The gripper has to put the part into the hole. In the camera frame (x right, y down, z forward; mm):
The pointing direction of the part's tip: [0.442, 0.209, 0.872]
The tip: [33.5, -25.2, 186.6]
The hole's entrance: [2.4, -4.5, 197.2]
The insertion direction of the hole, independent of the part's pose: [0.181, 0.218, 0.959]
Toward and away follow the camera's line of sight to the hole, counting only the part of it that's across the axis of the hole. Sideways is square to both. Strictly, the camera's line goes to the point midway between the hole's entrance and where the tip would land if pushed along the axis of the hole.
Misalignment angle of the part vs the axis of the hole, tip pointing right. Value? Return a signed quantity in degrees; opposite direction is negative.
15.1

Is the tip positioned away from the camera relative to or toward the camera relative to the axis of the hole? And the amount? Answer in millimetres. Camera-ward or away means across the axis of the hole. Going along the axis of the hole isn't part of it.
Away, 8 mm

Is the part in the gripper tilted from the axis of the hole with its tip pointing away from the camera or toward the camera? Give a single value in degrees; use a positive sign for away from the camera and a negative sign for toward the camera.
-4.9

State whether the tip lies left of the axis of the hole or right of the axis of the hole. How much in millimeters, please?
Right, 37 mm
